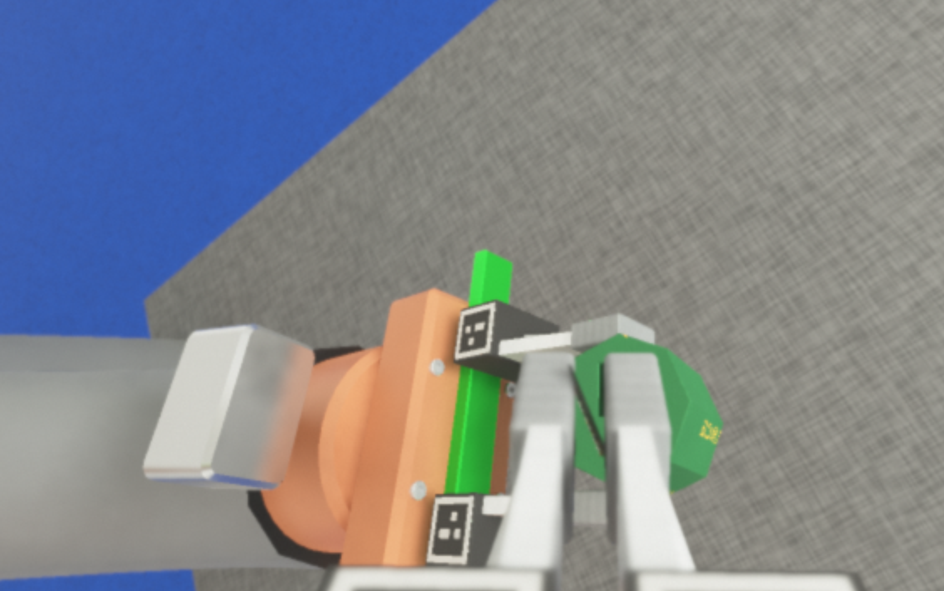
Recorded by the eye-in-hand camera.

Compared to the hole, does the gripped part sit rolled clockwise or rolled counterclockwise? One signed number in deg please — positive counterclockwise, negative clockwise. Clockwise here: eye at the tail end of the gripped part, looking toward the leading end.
24

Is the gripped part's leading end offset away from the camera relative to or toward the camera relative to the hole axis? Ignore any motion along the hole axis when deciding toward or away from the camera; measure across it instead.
toward

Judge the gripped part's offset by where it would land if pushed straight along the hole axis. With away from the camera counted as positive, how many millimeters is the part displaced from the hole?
-17.7 mm

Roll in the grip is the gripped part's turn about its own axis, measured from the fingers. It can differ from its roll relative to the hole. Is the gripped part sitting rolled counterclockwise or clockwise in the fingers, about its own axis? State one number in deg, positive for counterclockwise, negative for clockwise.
24

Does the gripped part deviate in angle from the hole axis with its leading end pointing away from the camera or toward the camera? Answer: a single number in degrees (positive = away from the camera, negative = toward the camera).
27

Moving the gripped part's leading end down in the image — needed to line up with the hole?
no

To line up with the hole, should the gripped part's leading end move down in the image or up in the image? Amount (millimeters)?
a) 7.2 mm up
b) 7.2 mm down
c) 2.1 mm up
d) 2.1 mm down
a

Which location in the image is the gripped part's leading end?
(588, 423)

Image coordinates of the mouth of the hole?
(601, 389)

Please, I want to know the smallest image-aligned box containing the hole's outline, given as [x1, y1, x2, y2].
[597, 363, 604, 417]

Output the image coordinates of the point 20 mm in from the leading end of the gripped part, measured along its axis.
(588, 417)

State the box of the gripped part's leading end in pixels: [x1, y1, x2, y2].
[574, 391, 603, 456]

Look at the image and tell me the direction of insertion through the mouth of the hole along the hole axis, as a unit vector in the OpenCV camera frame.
[0.46, 0.46, 0.76]

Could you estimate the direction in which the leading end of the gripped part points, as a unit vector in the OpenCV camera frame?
[0.03, 0.37, 0.93]

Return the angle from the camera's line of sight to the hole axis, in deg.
28 deg

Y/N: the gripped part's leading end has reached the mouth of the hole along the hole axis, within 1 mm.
no

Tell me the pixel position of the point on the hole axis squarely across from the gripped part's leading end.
(534, 353)

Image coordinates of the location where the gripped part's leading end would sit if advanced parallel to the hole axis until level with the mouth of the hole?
(651, 451)

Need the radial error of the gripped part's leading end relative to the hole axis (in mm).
19.2 mm
